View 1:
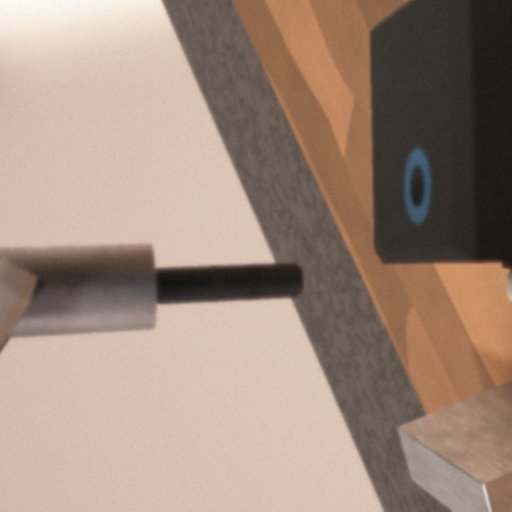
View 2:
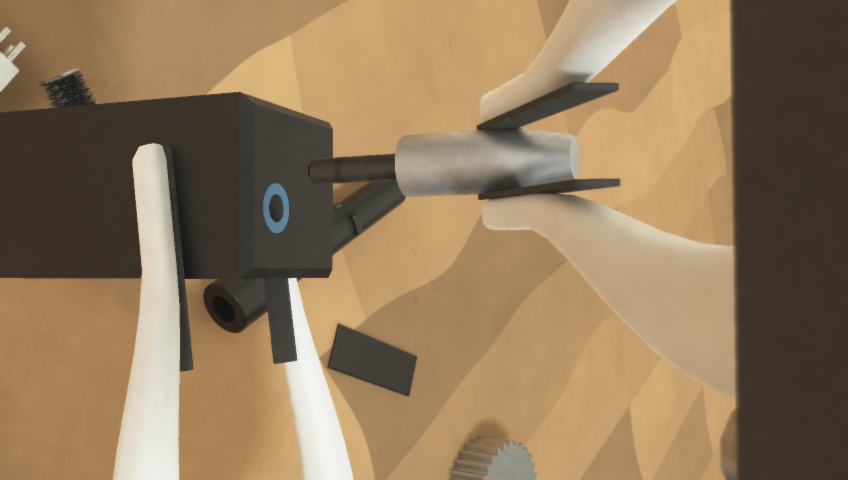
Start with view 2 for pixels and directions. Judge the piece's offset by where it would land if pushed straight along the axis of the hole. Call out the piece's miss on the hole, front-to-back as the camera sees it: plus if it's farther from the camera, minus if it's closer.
-8.5 mm
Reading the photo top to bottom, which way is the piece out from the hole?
Toward the top
